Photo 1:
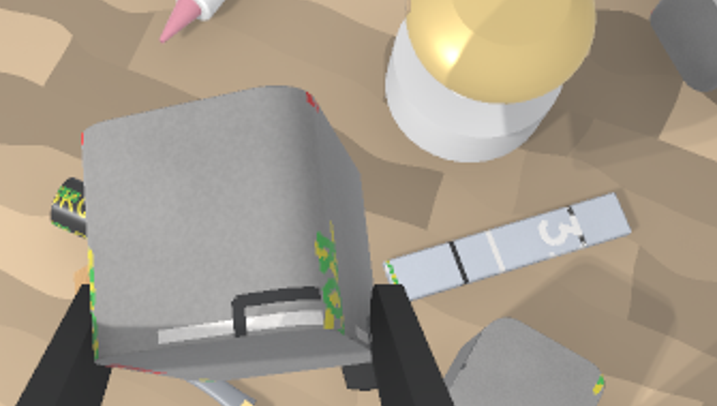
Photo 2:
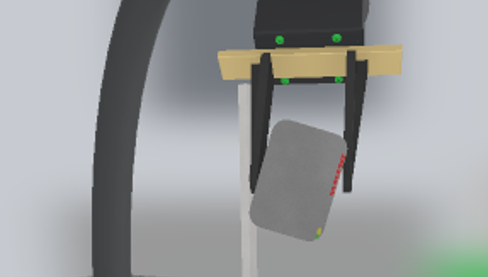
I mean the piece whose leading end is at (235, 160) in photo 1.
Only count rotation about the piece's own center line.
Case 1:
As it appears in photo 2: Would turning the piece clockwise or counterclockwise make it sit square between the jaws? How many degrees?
17° counterclockwise

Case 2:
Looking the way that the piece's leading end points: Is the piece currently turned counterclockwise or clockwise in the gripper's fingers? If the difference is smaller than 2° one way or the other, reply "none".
counterclockwise
